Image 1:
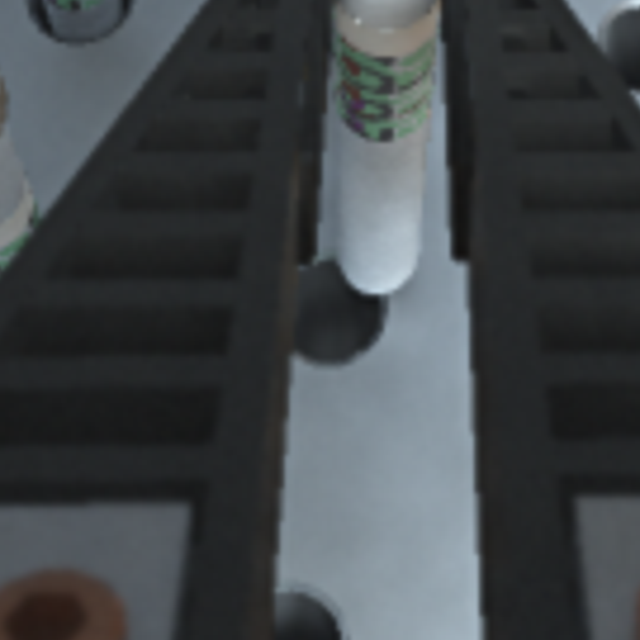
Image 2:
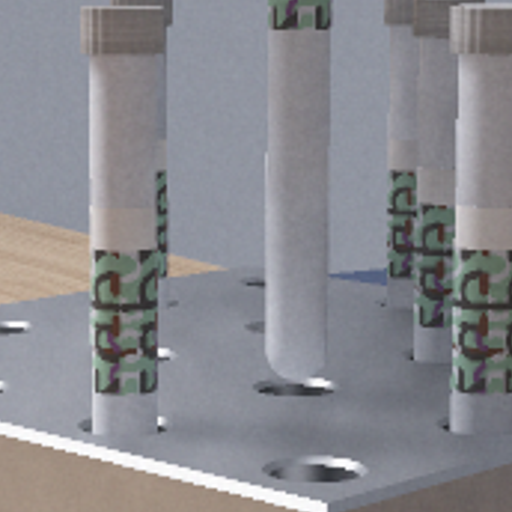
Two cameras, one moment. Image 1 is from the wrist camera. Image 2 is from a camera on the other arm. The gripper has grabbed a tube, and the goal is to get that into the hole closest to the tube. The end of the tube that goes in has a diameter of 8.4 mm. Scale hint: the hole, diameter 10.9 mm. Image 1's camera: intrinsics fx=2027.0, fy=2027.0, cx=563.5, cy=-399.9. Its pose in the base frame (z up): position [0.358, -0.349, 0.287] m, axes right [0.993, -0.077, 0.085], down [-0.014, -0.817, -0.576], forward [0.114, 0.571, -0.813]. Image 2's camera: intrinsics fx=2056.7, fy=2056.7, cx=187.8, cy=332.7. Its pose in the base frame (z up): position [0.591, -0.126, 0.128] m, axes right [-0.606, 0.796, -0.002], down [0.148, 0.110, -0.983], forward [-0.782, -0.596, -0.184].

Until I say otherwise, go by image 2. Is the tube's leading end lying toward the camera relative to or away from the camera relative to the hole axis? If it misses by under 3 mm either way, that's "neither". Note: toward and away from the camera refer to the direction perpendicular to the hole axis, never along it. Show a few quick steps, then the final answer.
Image 2: lower end at [296, 379], hole at [295, 387]
Image 1: lower end at [377, 264], hole at [329, 307]
Let g be the gap along the axis, d the offset away from image 2's camera, and s the offset to the right in image 2
s ≈ 0.1 mm
In image 2 it looks 1.1 mm out along the axis: 0.98 g + 0.21 d = 1.1
In image 1 it looks 5.2 mm across the axis (right is positive): -0.84 d - 0.55 s = 5.2
Solving: g = 2.5 mm, d = -6.3 mm
Answer: Toward
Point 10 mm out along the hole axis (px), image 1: [329, 279]
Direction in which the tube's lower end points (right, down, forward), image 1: [-0.09, 0.58, 0.81]
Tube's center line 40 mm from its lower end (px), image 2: [298, 86]
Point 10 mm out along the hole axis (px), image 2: [296, 317]
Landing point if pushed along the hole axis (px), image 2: [296, 396]
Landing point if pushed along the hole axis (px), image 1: [377, 271]
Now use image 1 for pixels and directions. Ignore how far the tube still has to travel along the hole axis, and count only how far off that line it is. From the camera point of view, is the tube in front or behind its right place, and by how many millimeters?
Behind, 3.7 mm
